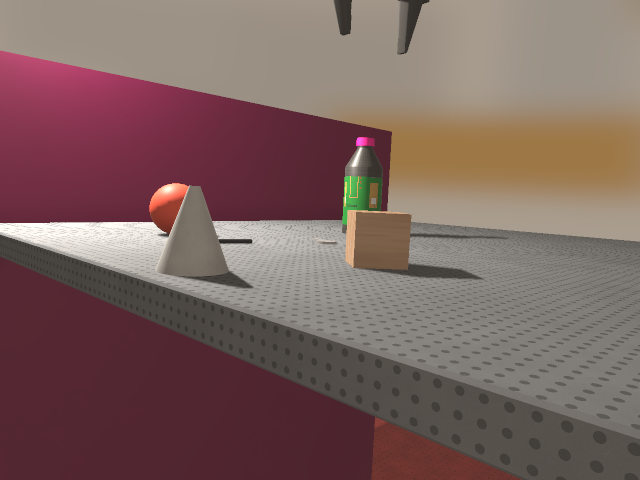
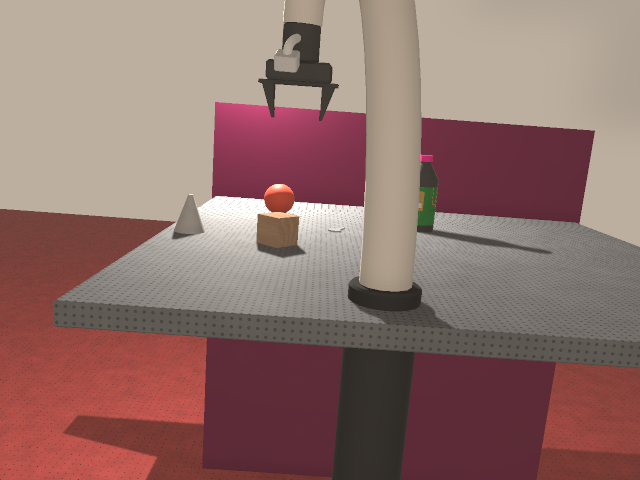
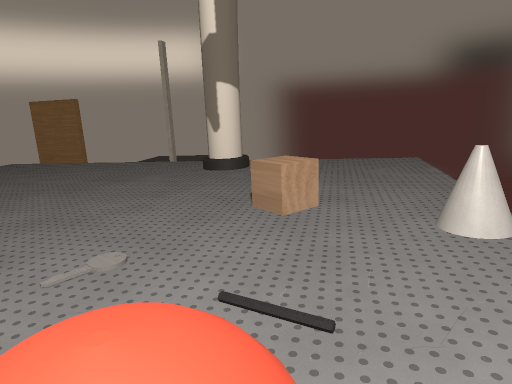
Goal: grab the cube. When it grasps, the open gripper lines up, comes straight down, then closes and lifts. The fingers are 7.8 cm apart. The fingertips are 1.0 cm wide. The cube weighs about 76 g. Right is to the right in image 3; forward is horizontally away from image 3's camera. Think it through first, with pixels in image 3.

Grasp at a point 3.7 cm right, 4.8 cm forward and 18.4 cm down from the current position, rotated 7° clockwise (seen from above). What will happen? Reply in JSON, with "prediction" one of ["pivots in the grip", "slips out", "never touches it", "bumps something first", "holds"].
Open fingertips: (261, 174) and (327, 176)
Their height above the table: 2.9 cm
Way in: clear.
The fingers overlap it by 2.2 cm from their tips.
They meet a corner or a slope.
That's too steep for friction to hold.
Answer: {"prediction": "slips out"}
